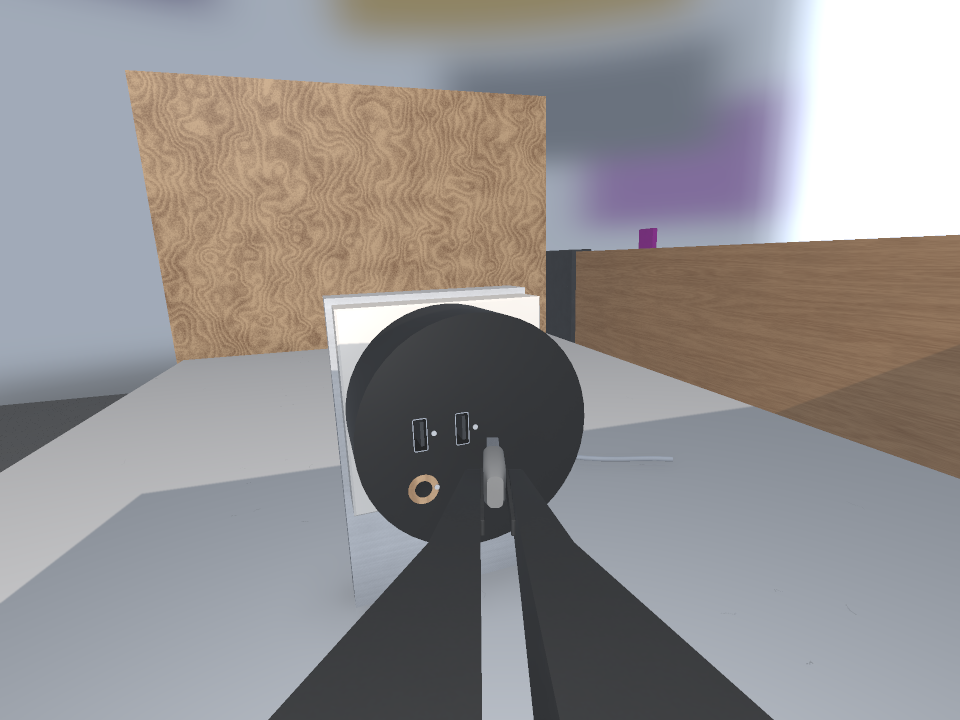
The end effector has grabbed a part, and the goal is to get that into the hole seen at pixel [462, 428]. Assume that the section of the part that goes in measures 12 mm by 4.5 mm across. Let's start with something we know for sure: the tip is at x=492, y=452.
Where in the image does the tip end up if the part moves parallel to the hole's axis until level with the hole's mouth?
x=484, y=444
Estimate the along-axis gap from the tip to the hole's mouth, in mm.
8.2
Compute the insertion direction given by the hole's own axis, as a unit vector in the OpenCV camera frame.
[-0.34, -0.19, 0.92]
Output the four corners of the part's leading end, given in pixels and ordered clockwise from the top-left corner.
x=486, y=437, x=498, y=437, x=498, y=467, x=486, y=467
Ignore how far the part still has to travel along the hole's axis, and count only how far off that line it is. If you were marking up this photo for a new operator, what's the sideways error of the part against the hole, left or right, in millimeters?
Right, 9.2 mm
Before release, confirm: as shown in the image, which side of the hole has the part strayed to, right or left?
Right
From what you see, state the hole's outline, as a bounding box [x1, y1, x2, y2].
[455, 412, 468, 444]
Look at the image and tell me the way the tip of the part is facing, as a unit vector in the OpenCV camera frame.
[0.00, -0.19, 0.98]
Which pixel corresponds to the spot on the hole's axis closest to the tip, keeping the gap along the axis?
x=469, y=436
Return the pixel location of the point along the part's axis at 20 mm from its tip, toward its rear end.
x=493, y=475
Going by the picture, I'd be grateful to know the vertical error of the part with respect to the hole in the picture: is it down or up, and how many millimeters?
Down, 7.7 mm
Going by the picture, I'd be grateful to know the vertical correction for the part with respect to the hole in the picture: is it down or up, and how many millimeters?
Up, 7.7 mm
